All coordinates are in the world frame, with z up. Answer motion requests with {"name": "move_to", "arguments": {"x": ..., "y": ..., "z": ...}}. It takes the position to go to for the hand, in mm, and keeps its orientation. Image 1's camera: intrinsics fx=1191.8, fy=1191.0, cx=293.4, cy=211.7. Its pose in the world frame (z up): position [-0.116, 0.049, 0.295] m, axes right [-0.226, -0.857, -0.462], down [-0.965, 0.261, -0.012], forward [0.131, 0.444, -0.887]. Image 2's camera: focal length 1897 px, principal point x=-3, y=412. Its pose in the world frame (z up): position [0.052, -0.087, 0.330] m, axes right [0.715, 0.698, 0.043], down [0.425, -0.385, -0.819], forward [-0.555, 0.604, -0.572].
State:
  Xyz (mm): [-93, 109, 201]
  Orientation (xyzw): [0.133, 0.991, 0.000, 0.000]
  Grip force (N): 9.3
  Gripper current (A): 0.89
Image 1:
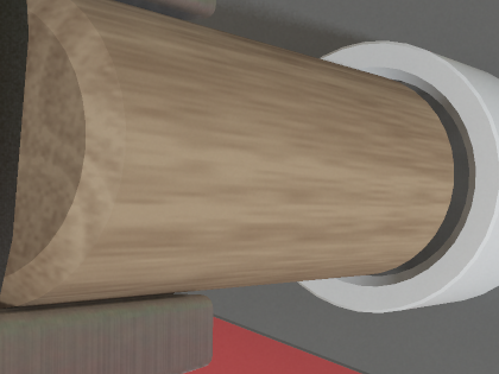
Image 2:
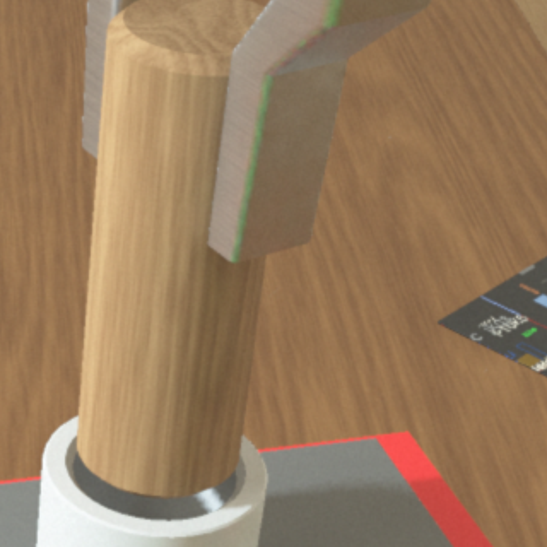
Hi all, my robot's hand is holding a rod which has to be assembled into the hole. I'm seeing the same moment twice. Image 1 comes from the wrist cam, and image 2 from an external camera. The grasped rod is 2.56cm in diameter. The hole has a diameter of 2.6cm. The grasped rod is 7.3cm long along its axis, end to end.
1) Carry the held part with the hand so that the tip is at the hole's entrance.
{"name": "move_to", "arguments": {"x": -93, "y": 109, "z": 199}}
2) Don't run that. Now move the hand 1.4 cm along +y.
{"name": "move_to", "arguments": {"x": -93, "y": 123, "z": 201}}
